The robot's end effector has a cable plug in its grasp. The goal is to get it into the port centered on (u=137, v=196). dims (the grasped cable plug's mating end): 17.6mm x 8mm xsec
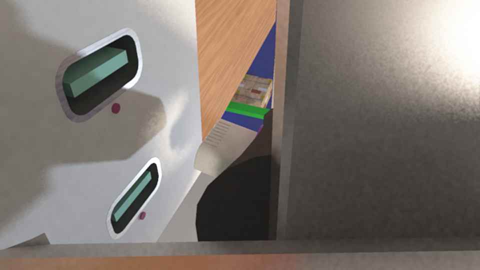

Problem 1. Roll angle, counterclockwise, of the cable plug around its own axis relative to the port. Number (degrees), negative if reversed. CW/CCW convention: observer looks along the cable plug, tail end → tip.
-5
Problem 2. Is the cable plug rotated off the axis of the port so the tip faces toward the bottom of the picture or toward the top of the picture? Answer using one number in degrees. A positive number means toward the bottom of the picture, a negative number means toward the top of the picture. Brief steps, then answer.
Tip at (207, 142)
10 mm back along its center line: (242, 155)
If it were straight, that would be at (242, 151)
The difference has a component of 3.8 px toward the bottom of the picture
At about 3.77 px/mm, that's 3.8 / 3.77 = 1.0 mm
Its tail end leans asin(1.0 / 10) = 6° that way, so its tip points toward the top of the picture
=> -6
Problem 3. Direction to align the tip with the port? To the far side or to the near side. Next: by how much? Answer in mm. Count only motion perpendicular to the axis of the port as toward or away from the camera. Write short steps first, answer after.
Tip at (207, 142), port at (137, 196)
Gap along the axis ≈ 8.6 mm
Pushed straight in, it lands at (178, 135)
Its miss has a component of 21.2 px to the far side
Scale that way ≈ 1.79 px/mm
Offset = 21.2 / 1.79 = 11.8 mm
=> 11.8 mm to the near side
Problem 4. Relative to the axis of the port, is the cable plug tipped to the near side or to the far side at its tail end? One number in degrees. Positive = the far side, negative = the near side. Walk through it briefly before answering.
Tip at (207, 142)
10 mm back along its center line: (242, 155)
If it were straight, that would be at (242, 151)
The difference has a component of 1.3 px to the far side
At about 0.92 px/mm, that's 1.3 / 0.92 = 1.4 mm
Its tail end leans asin(1.4 / 10) = 8° that way, so its tip points to the near side
=> 8
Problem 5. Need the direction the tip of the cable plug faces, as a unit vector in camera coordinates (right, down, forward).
[-0.93, -0.35, 0.12]
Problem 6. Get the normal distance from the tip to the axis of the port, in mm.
21.1
